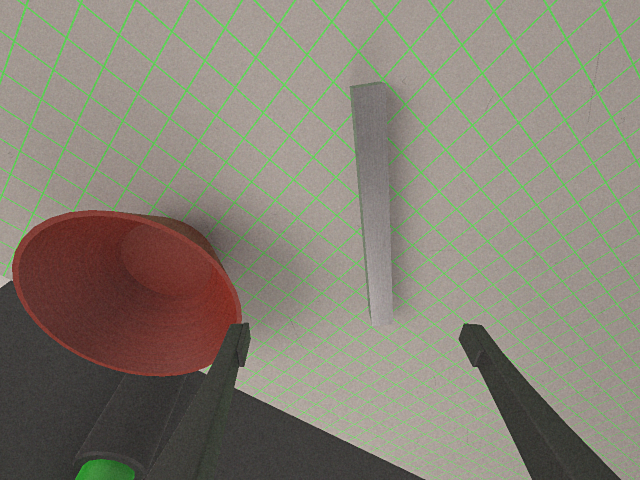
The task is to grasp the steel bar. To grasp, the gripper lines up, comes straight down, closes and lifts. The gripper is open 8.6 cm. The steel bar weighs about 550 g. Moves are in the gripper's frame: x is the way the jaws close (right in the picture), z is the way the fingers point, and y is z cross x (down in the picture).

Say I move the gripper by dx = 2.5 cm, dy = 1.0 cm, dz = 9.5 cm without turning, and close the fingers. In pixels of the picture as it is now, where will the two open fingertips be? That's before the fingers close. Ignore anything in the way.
(312, 236) and (435, 237)

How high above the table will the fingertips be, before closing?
2.9 cm

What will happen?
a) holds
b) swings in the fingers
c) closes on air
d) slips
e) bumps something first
c

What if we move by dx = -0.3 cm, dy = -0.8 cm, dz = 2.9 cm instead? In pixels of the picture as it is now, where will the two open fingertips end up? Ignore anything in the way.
(253, 271) and (433, 273)

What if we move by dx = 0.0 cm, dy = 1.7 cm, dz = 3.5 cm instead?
(265, 302) and (425, 303)

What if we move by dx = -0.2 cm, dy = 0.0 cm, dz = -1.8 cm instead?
(235, 368) and (475, 368)

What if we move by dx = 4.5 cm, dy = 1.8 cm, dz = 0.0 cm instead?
(356, 360) and (549, 360)

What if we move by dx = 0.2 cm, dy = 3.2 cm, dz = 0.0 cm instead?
(260, 380) and (446, 380)

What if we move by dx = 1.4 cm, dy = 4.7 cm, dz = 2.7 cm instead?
(291, 353) and (443, 353)

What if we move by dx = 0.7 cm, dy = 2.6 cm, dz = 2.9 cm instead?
(278, 323) and (438, 323)

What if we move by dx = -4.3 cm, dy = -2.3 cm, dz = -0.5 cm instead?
(118, 292) and (364, 293)
